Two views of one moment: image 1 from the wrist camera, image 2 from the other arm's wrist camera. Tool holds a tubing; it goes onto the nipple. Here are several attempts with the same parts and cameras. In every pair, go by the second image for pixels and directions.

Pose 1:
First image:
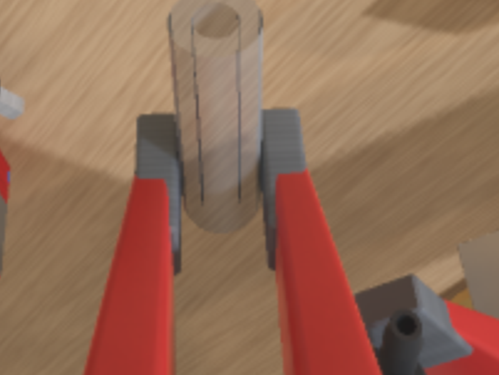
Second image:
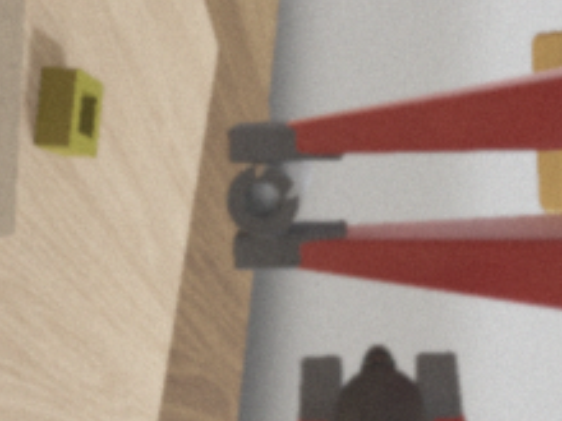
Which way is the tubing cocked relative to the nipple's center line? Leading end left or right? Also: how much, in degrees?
0 degrees
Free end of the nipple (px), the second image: [378, 357]

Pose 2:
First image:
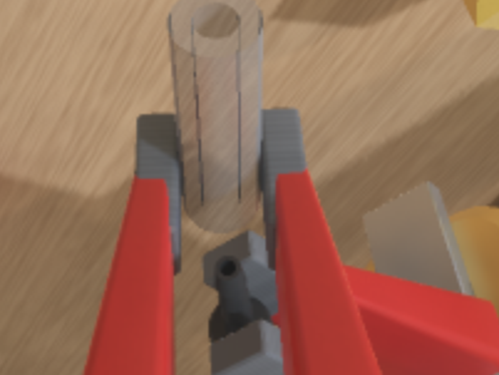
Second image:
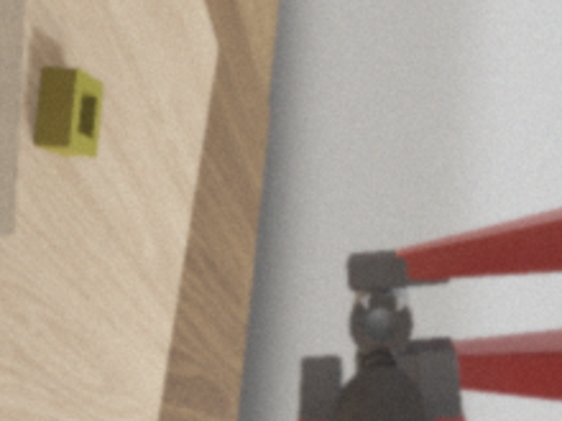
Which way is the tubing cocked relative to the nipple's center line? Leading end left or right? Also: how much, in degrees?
2 degrees left
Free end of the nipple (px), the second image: [378, 357]

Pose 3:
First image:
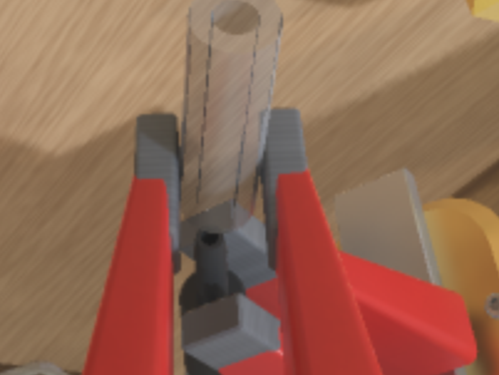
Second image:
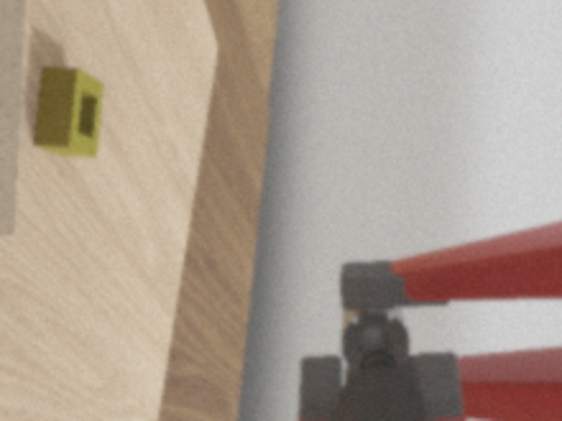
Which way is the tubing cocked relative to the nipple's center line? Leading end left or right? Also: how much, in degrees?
1 degree right
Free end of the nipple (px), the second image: [378, 357]

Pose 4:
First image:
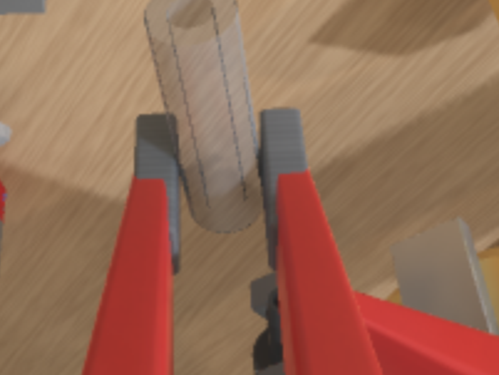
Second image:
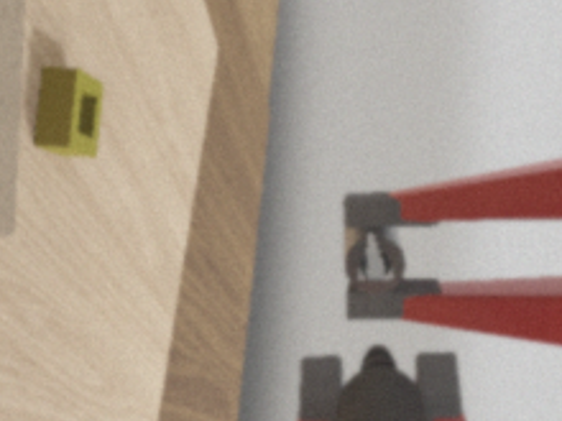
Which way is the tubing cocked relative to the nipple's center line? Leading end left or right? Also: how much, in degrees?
2 degrees right
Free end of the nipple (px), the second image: [378, 357]

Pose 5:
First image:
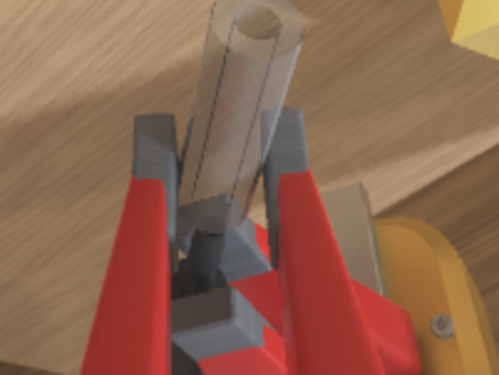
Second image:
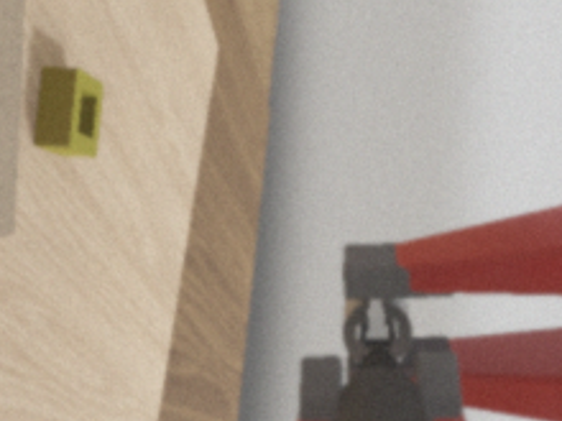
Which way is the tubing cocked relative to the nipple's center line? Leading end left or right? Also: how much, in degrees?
0 degrees
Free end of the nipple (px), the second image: [378, 357]
